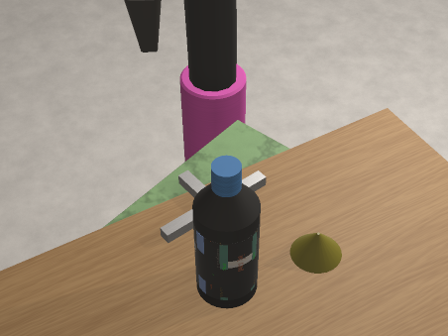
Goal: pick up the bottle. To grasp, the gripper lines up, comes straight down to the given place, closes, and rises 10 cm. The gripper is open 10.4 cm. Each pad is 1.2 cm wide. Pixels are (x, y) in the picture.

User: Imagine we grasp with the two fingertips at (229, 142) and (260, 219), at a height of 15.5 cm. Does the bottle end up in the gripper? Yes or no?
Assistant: No
